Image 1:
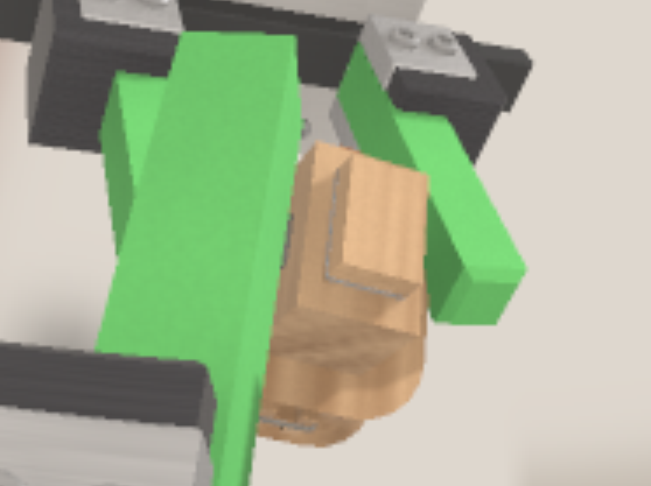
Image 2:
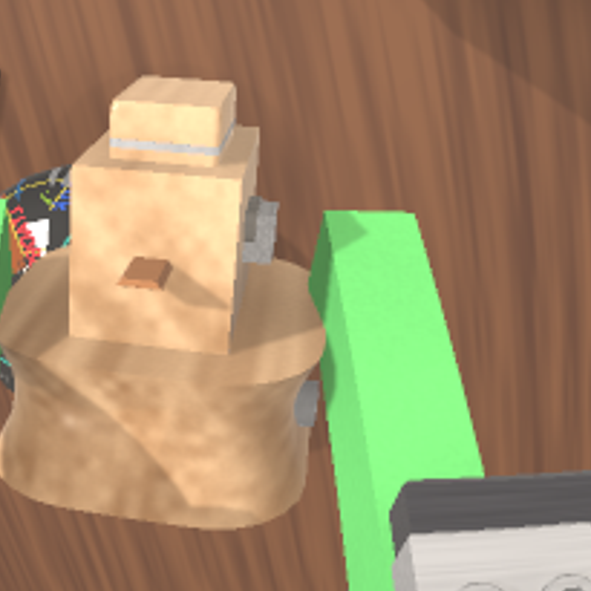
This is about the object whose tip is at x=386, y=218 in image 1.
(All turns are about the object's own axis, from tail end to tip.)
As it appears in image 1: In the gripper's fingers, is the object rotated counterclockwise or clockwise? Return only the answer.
Clockwise
